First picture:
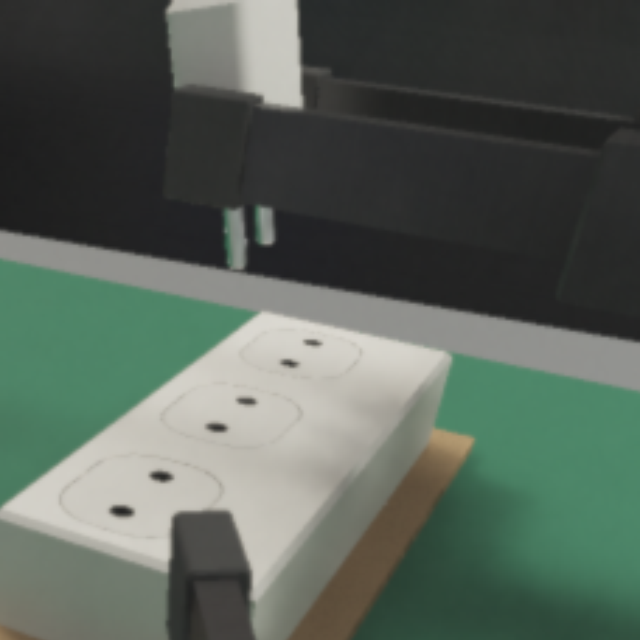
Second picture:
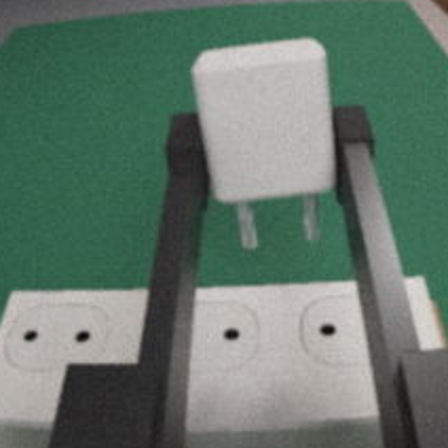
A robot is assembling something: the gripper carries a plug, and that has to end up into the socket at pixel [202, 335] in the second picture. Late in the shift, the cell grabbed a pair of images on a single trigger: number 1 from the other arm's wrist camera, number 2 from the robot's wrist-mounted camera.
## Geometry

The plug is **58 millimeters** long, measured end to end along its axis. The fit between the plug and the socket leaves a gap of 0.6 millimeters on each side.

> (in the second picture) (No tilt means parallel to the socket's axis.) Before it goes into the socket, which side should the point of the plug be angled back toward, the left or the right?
It should be angled back toward the left.

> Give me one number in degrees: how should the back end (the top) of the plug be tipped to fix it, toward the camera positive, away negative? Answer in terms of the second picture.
+13°

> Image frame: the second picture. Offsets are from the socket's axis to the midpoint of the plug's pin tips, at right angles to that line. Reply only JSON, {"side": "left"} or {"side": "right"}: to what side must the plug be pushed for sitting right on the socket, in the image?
{"side": "left"}

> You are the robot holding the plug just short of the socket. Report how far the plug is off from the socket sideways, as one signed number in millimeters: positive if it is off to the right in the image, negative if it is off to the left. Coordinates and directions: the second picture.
+27.5 mm

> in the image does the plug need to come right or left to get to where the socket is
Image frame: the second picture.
left

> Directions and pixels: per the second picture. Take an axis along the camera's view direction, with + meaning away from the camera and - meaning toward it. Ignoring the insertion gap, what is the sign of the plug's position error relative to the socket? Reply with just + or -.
+

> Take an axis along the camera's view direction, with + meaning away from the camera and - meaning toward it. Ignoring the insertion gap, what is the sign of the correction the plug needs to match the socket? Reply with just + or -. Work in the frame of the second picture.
-
